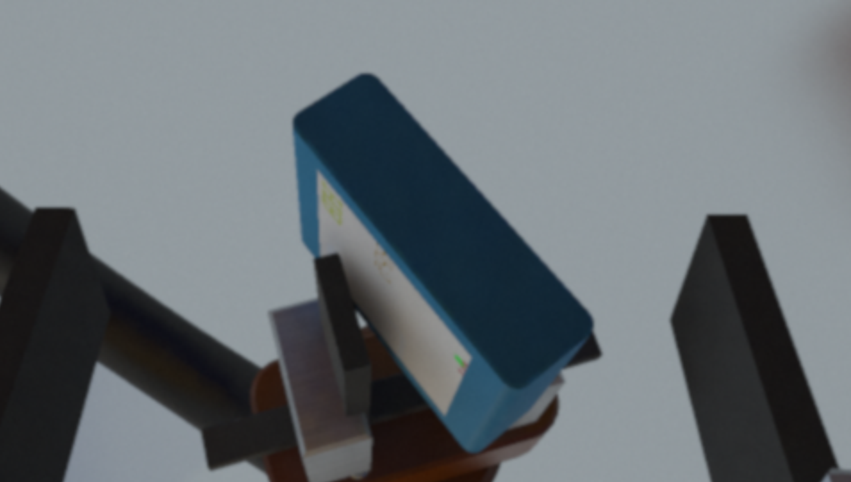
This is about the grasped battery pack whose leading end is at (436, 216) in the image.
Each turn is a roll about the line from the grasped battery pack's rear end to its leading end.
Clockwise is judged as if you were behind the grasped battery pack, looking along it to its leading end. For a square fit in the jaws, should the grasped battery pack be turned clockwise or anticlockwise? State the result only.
Anticlockwise
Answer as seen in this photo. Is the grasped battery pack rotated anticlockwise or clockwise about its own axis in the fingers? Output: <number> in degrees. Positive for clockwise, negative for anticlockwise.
-22
